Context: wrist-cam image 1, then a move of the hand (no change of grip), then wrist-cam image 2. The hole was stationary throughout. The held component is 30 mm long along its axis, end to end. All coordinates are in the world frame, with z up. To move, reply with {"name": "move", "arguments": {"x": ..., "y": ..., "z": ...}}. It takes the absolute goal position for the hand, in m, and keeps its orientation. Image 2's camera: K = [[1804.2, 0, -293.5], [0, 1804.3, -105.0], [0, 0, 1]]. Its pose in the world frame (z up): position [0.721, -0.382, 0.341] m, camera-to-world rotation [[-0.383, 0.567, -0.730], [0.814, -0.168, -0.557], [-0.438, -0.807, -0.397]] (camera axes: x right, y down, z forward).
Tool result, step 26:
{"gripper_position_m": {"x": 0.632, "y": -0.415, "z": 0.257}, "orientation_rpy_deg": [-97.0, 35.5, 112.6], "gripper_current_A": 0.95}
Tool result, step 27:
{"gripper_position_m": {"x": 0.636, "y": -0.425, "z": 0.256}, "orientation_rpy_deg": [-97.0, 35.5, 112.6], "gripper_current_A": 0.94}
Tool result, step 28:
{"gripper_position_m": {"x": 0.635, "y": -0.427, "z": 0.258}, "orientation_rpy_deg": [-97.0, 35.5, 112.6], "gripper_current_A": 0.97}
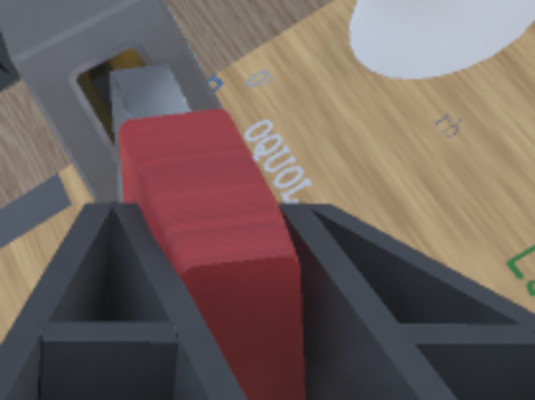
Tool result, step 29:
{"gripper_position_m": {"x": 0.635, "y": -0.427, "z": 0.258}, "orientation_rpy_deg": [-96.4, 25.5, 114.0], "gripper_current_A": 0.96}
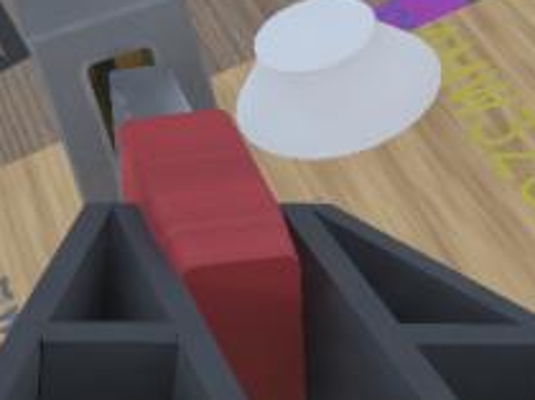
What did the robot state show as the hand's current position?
{"x": 0.635, "y": -0.427, "z": 0.258}
